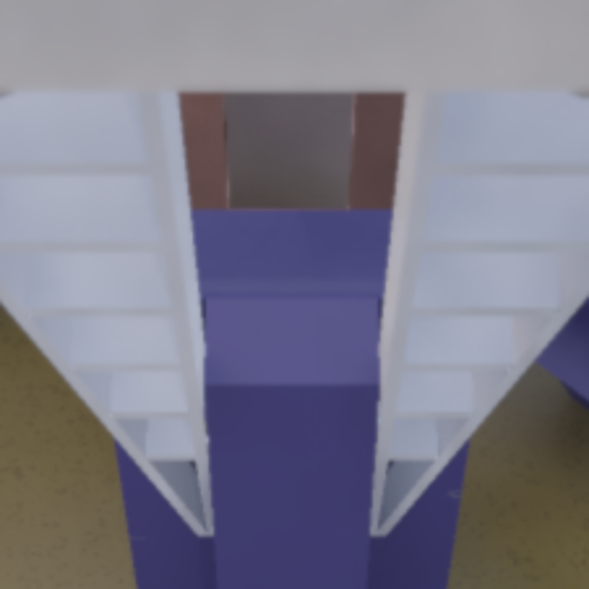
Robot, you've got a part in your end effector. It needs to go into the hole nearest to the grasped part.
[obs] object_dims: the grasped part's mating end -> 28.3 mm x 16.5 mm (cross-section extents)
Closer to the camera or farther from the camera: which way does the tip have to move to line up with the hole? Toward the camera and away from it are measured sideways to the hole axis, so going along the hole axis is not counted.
Closer
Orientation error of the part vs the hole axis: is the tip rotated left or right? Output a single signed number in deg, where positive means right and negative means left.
0
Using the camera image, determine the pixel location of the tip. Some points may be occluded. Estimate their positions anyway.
[291, 277]
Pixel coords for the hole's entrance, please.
[289, 151]
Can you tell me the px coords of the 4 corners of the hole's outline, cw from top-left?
[220, 55], [357, 54], [349, 237], [229, 237]
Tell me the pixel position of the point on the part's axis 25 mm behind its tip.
[291, 407]
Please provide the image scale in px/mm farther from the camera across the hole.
5.9
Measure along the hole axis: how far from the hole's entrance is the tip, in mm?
23 mm
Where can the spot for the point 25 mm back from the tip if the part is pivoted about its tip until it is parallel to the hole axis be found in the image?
[292, 407]
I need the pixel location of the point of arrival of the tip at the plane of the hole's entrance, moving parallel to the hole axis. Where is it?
[291, 170]
